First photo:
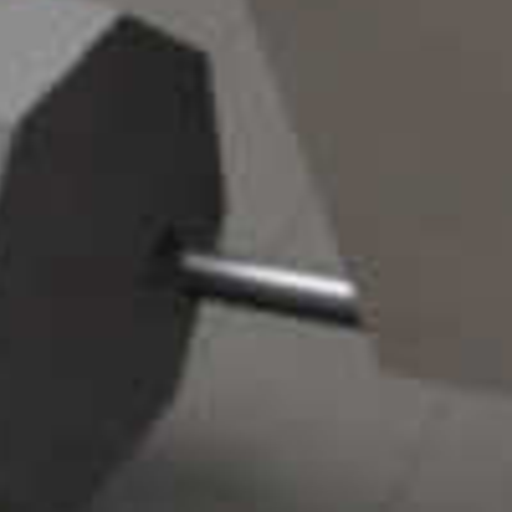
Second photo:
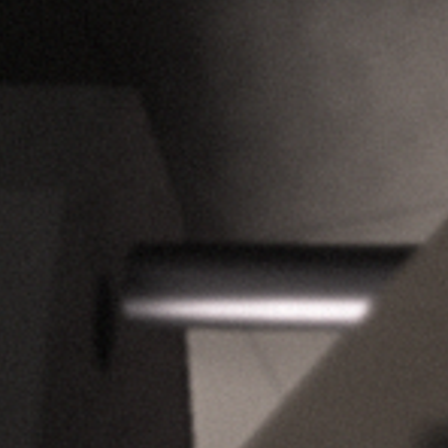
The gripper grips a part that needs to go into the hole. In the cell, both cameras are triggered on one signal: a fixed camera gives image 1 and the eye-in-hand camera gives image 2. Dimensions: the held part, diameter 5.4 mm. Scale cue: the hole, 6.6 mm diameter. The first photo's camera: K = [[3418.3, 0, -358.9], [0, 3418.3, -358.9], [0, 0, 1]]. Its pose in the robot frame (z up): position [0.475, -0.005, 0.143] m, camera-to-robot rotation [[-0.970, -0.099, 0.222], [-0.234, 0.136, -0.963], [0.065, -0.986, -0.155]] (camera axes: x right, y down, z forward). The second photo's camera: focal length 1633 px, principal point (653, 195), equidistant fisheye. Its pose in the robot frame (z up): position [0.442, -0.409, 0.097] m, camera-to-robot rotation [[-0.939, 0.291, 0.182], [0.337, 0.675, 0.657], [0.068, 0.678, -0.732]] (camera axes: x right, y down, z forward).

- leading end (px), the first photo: (191, 273)
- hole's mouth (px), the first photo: (164, 262)
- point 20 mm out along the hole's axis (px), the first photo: (338, 313)
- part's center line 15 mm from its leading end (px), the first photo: (328, 298)
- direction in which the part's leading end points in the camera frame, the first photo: [-0.84, -0.07, 0.54]
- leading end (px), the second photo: (136, 285)
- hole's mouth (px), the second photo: (105, 320)
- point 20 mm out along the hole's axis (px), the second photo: (419, 327)
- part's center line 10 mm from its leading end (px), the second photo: (291, 286)
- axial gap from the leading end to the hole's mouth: 2 mm
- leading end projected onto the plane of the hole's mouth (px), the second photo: (103, 284)
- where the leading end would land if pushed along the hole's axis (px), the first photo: (173, 267)
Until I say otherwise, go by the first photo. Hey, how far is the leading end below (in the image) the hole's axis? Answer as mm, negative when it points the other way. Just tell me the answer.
0
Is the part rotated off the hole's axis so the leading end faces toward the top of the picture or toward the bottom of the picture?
down
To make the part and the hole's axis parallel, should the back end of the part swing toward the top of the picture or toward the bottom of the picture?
down
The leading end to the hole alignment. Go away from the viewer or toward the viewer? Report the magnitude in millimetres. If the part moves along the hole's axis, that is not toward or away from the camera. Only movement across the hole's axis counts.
toward, 2 mm
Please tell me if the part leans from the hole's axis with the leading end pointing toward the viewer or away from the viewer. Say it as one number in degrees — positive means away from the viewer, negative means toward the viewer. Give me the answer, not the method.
-3
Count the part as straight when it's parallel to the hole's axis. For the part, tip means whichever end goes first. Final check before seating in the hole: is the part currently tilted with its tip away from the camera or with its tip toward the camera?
It is tilted with its tip 3° toward the camera.
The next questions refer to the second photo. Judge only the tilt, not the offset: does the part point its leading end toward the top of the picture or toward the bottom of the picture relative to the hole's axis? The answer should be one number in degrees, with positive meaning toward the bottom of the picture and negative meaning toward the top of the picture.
1
